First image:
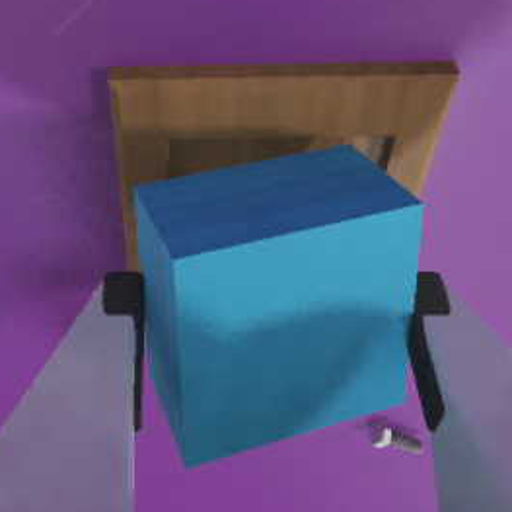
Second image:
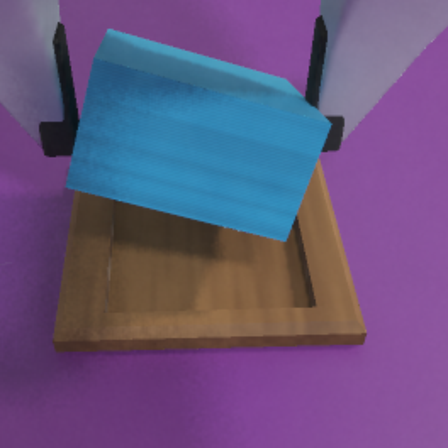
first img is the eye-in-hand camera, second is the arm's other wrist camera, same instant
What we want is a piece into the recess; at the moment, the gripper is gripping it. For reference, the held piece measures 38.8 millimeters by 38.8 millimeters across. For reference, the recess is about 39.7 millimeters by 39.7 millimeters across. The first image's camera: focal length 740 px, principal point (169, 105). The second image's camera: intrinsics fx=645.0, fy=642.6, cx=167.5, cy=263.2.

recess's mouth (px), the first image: (272, 209)
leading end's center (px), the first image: (247, 261)
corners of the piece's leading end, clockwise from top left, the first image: (133, 186), (349, 143), (341, 323), (148, 374)
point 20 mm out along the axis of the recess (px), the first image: (284, 301)
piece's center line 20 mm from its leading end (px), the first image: (297, 333)
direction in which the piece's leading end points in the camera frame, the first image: [-0.29, -0.37, 0.88]
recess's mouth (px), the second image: (205, 236)
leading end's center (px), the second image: (174, 178)
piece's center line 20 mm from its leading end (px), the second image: (203, 78)
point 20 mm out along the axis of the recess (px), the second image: (206, 159)
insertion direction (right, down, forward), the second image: [0.04, 0.69, 0.73]
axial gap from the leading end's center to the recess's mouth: 14 mm
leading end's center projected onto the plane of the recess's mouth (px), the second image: (176, 228)
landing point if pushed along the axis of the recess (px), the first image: (241, 201)
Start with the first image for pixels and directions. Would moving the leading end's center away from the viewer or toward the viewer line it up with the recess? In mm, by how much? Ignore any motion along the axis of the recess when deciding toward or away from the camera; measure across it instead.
away, 3 mm
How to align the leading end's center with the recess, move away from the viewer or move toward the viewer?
away
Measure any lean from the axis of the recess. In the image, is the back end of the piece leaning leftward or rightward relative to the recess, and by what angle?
Rightward, 19.9°
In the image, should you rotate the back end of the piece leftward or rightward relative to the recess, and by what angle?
Leftward, 19.9°
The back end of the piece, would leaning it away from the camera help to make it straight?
Yes
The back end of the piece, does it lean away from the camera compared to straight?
No
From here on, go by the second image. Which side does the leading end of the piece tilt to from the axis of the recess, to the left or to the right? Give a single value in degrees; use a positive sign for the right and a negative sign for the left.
-17.1
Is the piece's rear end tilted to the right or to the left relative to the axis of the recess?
right
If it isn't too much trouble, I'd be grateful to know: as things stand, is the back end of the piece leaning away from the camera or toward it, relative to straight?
Away
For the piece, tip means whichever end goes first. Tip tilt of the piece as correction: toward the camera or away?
As correction, the tip should be tilted 21.2° away from the camera.
